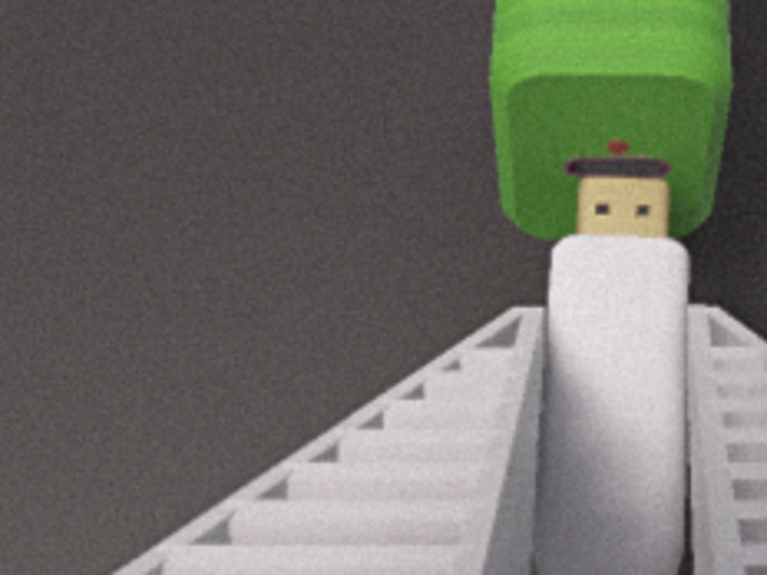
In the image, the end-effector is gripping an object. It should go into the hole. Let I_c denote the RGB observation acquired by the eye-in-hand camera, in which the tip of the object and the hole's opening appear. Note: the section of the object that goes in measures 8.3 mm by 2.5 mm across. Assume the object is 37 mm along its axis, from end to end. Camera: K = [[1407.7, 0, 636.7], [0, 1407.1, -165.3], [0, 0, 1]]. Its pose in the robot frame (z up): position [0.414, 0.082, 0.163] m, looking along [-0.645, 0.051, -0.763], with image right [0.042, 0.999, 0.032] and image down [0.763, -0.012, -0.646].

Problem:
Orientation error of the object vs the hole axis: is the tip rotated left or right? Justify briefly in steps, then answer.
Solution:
Tip at [624, 182]
30 mm back along its center line: [607, 530]
If it were straight, that would be at [622, 532]
The difference has a component of 15.1 px left
At about 12.66 px/mm, that's 15.1 / 12.66 = 1.2 mm
Its tail end leans asin(1.2 / 30) = 2° that way, so its tip points right
Final answer: right

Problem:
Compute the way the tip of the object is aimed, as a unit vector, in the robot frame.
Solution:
[-1.00, 0.08, -0.01]

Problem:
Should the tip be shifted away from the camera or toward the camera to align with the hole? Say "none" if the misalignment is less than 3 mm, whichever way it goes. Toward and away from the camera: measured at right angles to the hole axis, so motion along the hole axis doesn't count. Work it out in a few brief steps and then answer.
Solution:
Tip at [624, 182], hole at [617, 168]
Gap along the axis ≈ 1.3 mm
Pushed straight in, it lands at [624, 169]
Its miss has a component of 1.4 px away from the camera
Scale that way ≈ 4.98 px/mm
Offset = 1.4 / 4.98 = 0.3 mm
Final answer: none

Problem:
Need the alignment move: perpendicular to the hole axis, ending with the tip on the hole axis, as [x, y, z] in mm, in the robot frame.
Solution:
[0.0, -0.7, 0.3]

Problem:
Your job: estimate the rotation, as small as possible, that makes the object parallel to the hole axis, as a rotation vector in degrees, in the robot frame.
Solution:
[0, 1, 2]

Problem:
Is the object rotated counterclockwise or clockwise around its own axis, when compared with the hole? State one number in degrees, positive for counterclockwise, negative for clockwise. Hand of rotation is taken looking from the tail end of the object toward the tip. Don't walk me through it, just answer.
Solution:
2

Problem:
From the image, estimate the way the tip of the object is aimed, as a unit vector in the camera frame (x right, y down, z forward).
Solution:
[0.04, -0.75, 0.66]

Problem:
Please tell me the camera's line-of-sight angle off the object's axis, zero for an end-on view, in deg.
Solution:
63°

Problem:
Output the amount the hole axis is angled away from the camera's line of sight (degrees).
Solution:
63°

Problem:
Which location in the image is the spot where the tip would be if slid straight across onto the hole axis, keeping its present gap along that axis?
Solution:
[617, 181]
